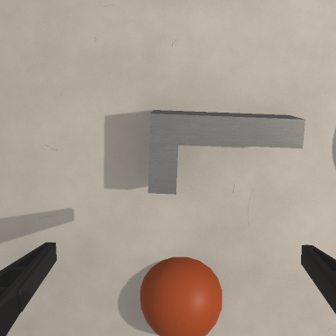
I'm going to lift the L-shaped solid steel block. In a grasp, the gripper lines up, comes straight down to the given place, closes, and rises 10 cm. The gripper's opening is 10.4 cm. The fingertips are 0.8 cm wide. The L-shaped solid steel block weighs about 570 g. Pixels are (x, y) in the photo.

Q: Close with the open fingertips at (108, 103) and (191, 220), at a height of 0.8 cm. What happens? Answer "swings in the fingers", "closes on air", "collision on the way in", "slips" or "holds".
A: slips
